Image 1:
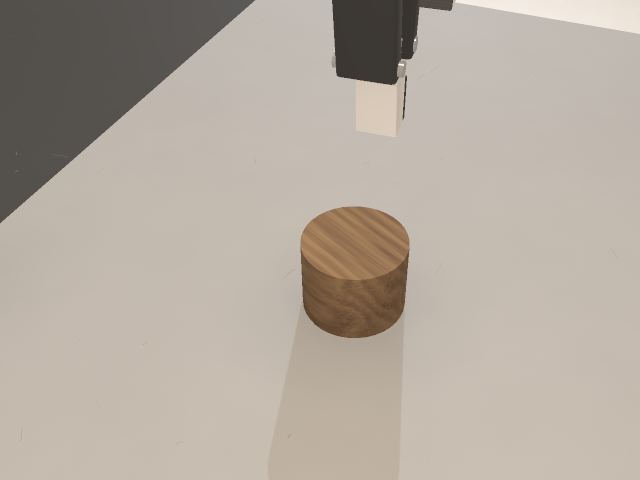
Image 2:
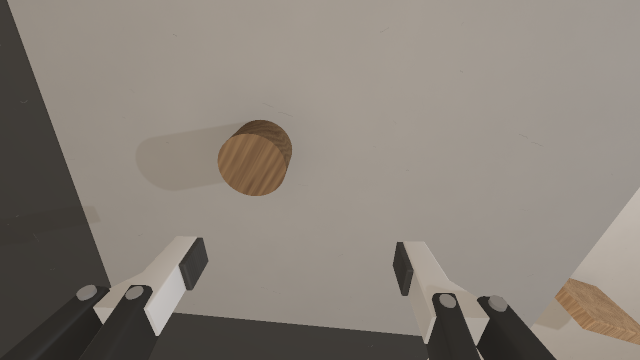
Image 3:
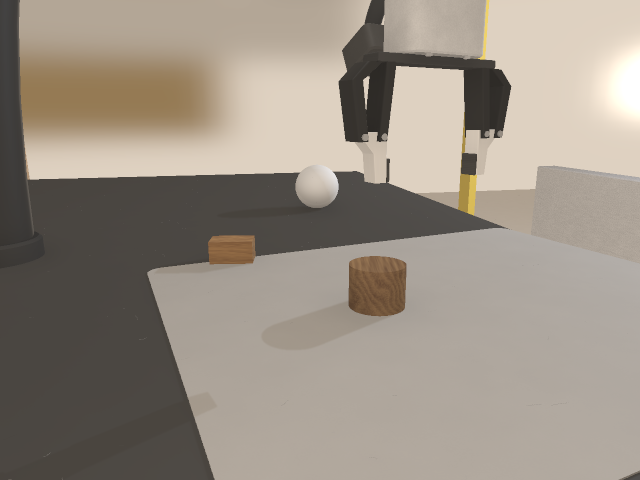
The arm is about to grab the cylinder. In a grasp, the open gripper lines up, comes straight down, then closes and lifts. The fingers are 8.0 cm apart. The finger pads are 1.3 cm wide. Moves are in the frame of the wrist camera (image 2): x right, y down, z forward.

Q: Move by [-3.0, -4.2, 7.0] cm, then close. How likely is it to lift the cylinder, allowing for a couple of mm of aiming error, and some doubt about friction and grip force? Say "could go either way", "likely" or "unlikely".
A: likely

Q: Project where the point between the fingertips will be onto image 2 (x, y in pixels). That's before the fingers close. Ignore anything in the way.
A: [265, 163]

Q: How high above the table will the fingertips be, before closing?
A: 1.5 cm

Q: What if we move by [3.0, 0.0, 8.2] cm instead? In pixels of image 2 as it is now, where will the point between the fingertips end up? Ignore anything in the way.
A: [349, 220]

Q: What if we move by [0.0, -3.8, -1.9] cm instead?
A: [295, 158]

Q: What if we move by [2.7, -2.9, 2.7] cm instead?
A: [355, 183]

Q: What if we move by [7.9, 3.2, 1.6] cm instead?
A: [464, 306]
